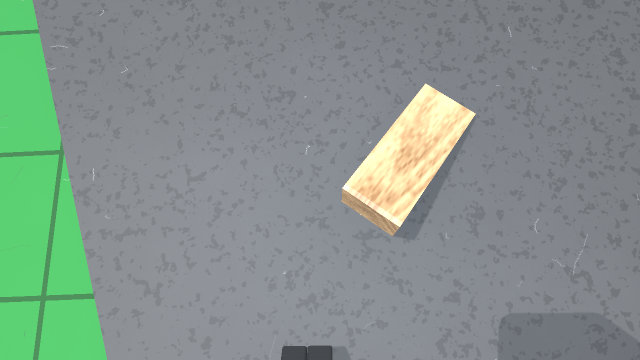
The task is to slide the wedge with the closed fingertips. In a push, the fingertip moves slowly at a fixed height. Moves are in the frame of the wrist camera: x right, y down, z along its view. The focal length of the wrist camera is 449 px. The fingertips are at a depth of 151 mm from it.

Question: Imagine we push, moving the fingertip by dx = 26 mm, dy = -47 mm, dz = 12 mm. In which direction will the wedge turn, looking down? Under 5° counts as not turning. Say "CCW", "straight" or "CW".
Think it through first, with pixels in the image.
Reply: The push goes from (307, 352) to (379, 211).
In the image, it goes mostly up.
The center of mass is at (401, 167).
The push's line passes through the center of mass.
Pushing up, through the center of mass, slides it with almost no turn.
Answer: straight
